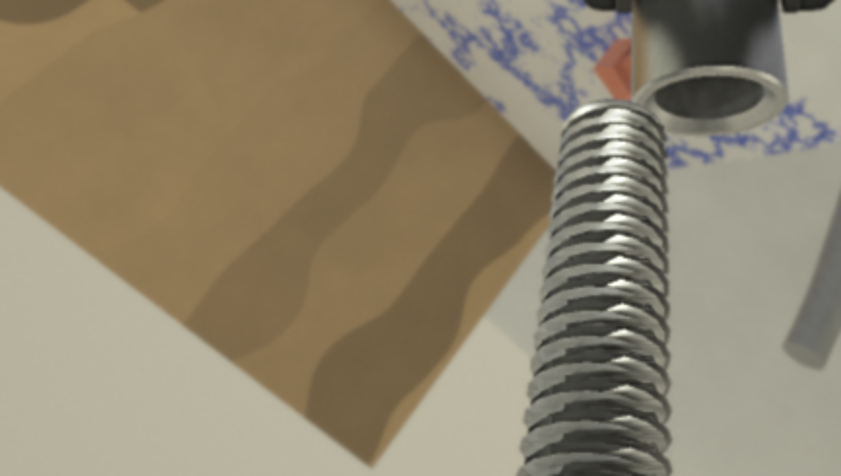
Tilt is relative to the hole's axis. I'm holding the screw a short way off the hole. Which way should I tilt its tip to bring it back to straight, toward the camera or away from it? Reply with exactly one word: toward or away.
toward

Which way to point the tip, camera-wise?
Toward the camera.

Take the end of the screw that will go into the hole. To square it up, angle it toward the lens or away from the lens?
Toward the lens

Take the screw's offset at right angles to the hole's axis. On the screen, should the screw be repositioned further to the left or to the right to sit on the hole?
It should be repositioned further to the right.

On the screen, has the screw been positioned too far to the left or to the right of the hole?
It has been positioned too far to the left.

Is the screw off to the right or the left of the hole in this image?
The left

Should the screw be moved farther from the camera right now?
Yes

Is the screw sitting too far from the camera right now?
No

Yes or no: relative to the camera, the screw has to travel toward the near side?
No
